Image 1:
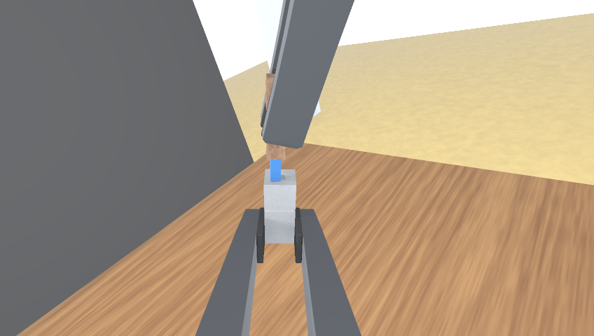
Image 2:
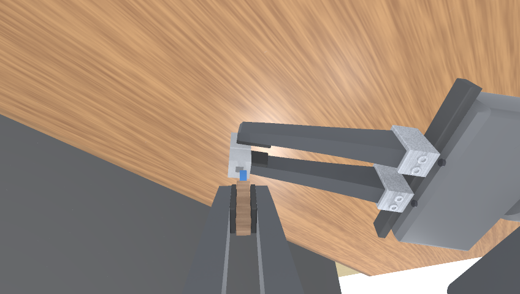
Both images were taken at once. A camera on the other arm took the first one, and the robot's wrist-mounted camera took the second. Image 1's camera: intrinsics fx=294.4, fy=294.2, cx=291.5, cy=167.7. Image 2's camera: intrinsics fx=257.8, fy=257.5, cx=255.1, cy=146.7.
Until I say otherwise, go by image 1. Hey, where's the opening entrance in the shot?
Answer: (280, 176)
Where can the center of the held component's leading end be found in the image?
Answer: (275, 179)
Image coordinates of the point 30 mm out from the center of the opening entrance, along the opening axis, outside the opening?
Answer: (280, 104)
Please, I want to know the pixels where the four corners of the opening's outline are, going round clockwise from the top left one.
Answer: (275, 174), (285, 174), (285, 179), (274, 179)
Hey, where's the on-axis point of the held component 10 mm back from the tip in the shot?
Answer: (275, 157)
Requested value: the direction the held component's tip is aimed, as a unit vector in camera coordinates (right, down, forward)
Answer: [-0.04, 0.88, 0.48]
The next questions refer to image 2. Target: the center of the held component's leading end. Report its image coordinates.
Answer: (243, 172)
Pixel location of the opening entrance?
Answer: (239, 169)
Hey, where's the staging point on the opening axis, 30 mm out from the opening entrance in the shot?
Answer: (238, 209)
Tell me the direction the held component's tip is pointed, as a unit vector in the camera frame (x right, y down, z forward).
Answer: [-0.04, -0.56, 0.82]
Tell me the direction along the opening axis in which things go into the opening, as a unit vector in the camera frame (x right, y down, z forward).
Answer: [-0.04, -0.57, 0.82]
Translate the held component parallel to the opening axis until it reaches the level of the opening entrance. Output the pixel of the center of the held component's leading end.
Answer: (243, 172)
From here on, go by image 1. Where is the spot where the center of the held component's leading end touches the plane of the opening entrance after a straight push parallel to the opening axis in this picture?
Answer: (275, 179)
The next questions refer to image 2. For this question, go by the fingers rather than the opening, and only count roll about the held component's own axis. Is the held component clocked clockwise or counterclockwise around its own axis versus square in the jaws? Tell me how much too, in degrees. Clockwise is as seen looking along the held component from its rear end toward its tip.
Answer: Can't tell exactly from this view: somewhere between 24° clockwise and 10° counterclockwise. A closer look or another angle would help.
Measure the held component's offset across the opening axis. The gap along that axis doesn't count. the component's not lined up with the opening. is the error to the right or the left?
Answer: to the right
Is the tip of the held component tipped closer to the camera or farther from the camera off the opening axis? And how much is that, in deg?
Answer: 0°
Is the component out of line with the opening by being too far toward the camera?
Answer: No
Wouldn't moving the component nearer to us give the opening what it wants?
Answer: Yes
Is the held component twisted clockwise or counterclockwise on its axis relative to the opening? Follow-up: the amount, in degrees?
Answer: Hard to tell from this view: probably between 15° clockwise and 19° counterclockwise. I'd look again from closer, or from another side.
